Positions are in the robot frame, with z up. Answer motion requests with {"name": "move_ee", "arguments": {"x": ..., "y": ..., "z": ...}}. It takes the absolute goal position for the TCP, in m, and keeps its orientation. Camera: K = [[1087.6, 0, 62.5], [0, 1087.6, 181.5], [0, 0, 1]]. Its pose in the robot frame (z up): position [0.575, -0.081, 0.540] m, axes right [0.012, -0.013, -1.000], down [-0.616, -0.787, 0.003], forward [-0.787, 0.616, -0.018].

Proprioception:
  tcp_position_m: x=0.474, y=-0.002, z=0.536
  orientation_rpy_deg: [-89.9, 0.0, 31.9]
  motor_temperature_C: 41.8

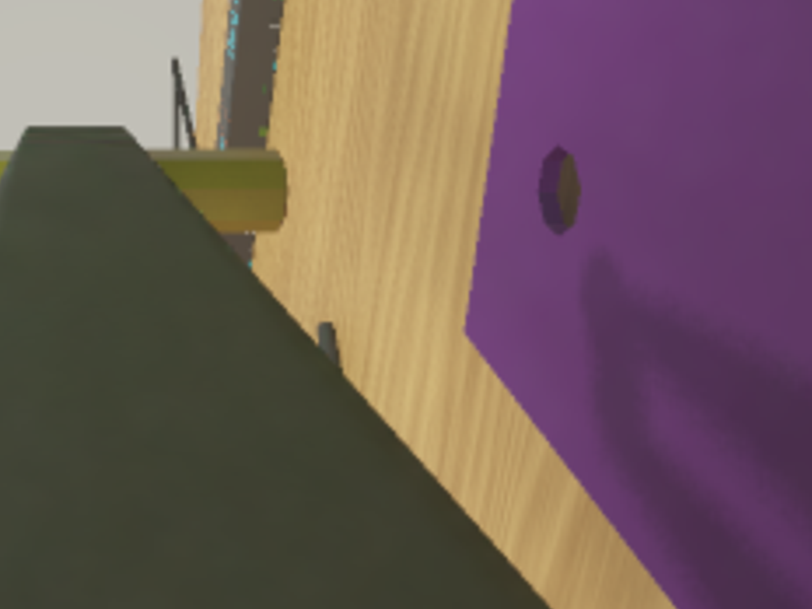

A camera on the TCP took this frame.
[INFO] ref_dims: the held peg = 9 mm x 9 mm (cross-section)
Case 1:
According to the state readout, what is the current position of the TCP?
x=0.474, y=-0.002, z=0.536
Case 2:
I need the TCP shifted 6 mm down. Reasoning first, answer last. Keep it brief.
Now at x=0.474, y=-0.002, z=0.536
Move by x=0.000, y=0.000, z=-0.006
x: 0.474 + 0.000 = 0.474
y: -0.002 + 0.000 = -0.002
z: 0.536 - 0.006 = 0.530
Answer: {"name": "move_ee", "arguments": {"x": 0.474, "y": -0.002, "z": 0.530}}
